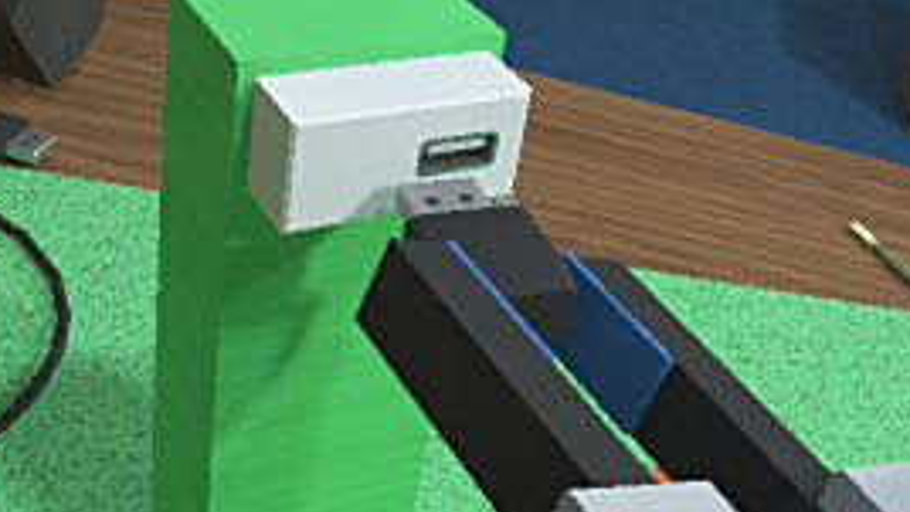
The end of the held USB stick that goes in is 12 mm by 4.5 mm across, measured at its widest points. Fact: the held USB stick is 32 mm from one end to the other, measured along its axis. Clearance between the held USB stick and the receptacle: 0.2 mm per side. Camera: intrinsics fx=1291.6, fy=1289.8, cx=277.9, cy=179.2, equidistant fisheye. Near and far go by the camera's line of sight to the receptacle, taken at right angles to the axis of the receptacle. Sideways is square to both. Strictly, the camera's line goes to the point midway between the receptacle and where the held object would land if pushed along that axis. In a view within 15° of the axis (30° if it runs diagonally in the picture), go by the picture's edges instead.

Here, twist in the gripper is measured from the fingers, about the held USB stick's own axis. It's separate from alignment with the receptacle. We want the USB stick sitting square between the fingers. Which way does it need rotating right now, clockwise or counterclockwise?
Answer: It needs rotating clockwise, by 19°.

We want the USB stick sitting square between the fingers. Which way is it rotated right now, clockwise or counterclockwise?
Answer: Right now it's rotated counterclockwise, by 19°.

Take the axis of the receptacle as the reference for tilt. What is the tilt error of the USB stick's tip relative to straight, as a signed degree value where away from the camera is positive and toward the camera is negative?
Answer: +7°

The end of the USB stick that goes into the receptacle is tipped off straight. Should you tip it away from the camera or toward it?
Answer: toward

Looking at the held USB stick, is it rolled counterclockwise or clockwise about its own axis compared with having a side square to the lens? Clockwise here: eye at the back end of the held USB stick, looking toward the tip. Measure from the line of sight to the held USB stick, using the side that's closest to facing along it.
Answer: Clockwise

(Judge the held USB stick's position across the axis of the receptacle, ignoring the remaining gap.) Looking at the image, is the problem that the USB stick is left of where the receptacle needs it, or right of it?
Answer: It's left of it.

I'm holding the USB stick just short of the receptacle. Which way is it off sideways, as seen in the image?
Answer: Left.

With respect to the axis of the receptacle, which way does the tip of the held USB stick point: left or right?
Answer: Right

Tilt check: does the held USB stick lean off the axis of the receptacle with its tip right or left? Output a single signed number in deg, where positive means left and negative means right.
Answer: -6

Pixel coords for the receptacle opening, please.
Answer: (458, 153)

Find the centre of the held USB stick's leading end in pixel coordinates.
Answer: (434, 192)

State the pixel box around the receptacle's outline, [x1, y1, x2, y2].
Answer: [420, 134, 495, 173]

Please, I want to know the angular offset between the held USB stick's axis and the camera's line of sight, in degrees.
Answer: 38°

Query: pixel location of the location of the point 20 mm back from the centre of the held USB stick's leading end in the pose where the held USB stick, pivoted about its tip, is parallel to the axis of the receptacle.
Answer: (503, 267)

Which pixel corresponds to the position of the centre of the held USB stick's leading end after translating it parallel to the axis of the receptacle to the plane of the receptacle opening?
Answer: (422, 179)
